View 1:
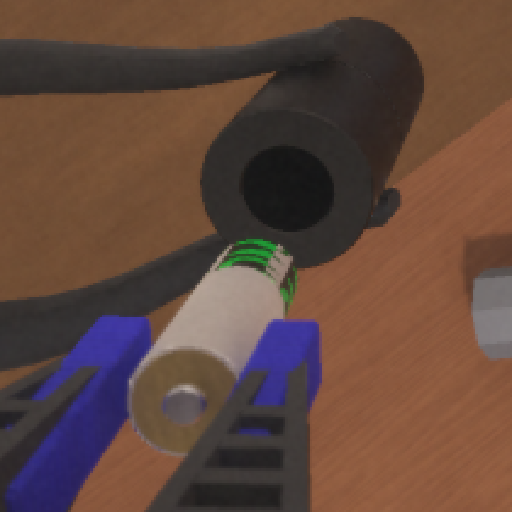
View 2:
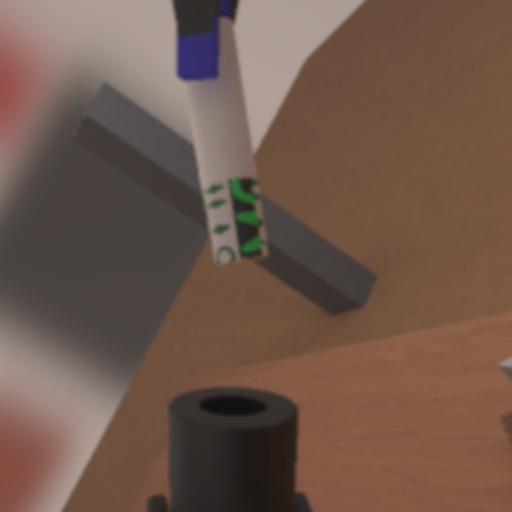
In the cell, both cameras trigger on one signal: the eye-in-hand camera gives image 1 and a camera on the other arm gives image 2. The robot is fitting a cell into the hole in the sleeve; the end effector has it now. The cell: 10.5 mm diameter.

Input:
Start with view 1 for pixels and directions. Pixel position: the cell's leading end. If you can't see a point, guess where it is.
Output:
[255, 278]

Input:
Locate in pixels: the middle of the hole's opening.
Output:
[286, 190]

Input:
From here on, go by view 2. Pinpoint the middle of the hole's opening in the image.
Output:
[232, 404]

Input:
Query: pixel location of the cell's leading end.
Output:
[241, 262]

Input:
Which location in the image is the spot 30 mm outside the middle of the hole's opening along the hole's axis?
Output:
[235, 253]

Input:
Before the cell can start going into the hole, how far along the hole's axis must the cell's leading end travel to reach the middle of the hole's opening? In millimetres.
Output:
28.1 mm

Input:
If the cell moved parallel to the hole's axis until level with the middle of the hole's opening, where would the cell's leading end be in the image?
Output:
[238, 400]

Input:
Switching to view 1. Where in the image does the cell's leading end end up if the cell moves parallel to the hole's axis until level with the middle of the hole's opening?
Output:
[305, 197]

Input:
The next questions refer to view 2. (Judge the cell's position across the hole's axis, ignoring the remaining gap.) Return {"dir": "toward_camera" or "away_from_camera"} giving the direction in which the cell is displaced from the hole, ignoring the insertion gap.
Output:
{"dir": "away_from_camera"}

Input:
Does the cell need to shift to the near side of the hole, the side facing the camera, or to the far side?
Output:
near

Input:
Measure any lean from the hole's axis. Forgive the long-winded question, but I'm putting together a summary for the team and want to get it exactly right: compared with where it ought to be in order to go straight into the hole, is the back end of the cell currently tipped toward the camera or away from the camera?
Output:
Away

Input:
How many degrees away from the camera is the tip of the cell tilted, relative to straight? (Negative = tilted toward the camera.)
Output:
-8°
